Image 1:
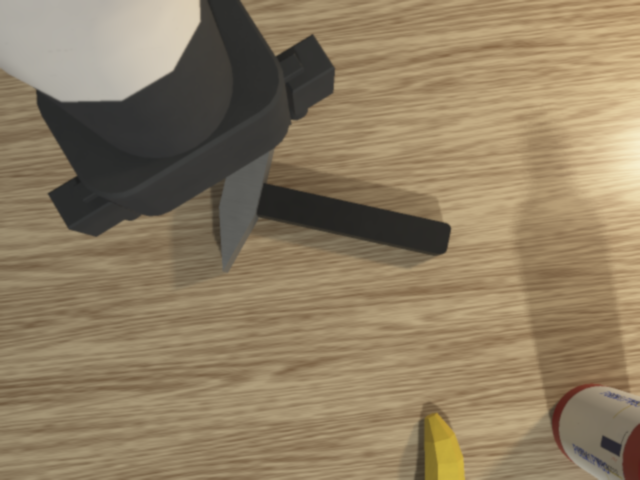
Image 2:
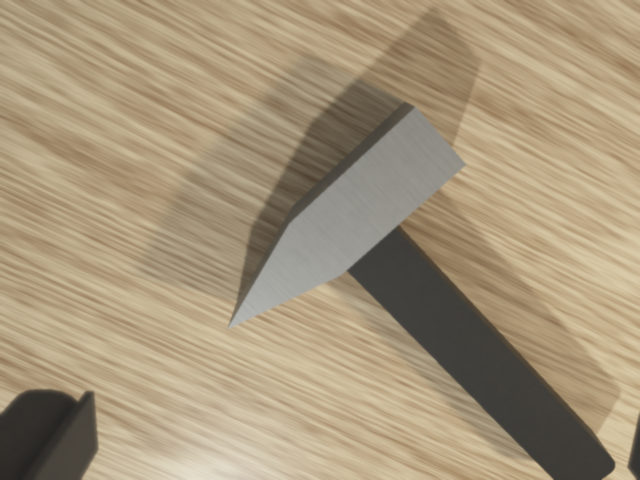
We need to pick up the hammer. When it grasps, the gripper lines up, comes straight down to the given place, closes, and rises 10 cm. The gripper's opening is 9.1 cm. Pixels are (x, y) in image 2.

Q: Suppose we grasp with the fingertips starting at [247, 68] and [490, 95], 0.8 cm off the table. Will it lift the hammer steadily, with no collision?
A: No.
